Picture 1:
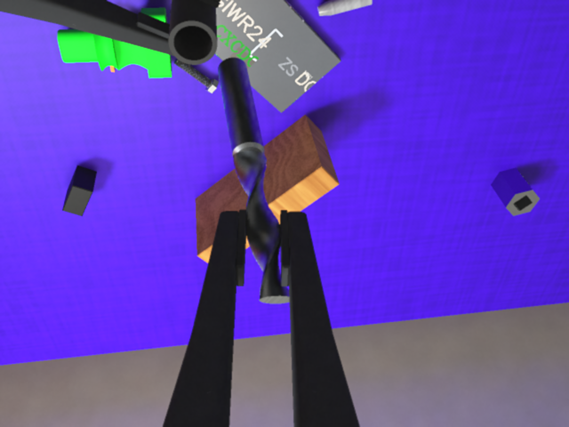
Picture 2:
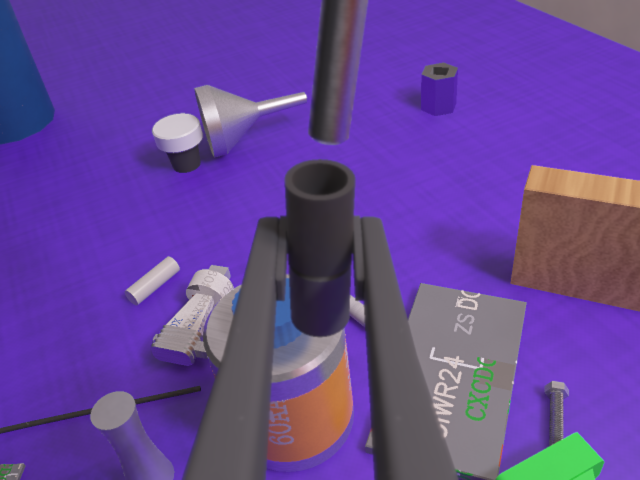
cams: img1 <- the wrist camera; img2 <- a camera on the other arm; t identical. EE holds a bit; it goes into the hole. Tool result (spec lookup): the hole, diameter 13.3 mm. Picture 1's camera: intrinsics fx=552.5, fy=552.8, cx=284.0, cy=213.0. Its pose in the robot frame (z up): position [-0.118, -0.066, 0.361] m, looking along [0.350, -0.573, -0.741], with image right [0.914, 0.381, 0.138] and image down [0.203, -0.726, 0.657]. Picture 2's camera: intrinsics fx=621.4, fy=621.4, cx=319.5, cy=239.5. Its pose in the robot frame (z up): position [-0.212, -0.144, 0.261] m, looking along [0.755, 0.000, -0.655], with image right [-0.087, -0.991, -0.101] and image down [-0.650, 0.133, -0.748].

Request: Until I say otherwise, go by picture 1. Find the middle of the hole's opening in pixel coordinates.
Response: (193, 43)
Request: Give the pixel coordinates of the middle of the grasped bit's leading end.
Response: (231, 67)
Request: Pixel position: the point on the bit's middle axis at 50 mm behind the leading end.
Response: (253, 176)
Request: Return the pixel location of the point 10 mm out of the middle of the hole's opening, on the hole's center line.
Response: (192, 59)
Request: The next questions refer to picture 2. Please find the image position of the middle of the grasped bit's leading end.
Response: (327, 138)
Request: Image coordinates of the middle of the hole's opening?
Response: (319, 178)
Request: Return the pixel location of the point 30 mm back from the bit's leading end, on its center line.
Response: (342, 15)
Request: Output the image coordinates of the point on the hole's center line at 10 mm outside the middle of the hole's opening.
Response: (319, 142)
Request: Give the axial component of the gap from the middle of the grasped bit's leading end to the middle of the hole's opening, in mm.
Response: 1.6 mm
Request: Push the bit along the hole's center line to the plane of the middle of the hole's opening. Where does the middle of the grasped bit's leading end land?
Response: (327, 143)
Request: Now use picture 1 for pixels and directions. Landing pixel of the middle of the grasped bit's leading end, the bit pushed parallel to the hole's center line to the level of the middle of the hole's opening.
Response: (231, 64)
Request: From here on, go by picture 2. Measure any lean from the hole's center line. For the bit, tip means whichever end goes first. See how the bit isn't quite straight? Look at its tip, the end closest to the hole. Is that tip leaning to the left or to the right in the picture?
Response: Left
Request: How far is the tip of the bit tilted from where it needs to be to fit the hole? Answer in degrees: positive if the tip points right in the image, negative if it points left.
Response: -6°
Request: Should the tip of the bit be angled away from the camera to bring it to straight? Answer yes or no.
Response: yes
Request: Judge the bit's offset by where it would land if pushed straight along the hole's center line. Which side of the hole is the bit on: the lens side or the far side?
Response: the far side
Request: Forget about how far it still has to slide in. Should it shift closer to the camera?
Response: Yes
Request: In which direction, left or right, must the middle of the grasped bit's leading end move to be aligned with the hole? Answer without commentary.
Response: Left
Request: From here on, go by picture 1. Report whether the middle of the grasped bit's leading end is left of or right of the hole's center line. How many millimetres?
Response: Right, 13.3 mm
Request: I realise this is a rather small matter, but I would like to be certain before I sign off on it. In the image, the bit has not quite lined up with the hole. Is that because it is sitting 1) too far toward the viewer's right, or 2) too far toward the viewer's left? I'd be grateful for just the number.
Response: 1
